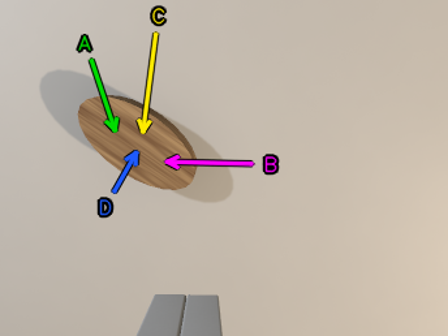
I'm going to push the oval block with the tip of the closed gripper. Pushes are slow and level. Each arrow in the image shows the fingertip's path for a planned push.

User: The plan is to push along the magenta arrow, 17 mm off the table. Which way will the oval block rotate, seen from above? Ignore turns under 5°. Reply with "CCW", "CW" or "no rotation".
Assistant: CW
